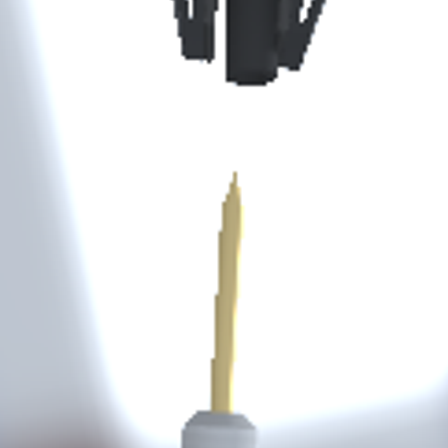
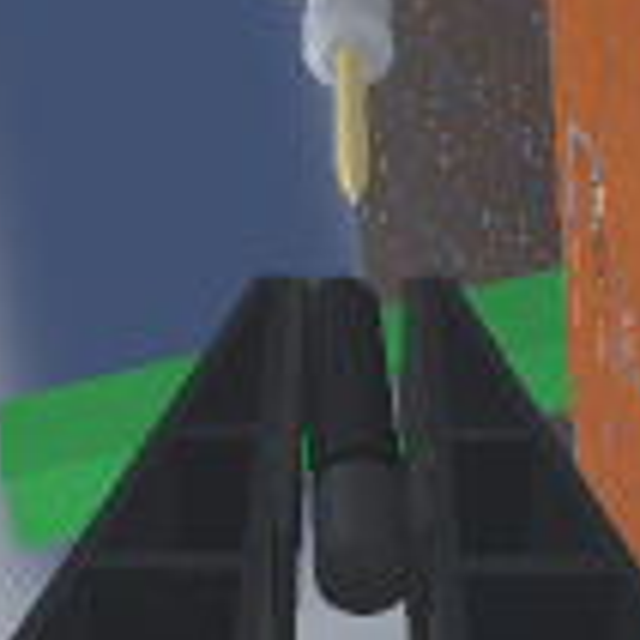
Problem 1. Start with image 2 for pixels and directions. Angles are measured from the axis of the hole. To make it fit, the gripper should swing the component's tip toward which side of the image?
Right
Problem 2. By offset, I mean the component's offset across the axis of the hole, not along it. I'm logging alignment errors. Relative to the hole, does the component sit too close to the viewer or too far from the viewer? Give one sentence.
It sits too close to the viewer.
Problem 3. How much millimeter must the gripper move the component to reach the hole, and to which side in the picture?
2 mm to the left
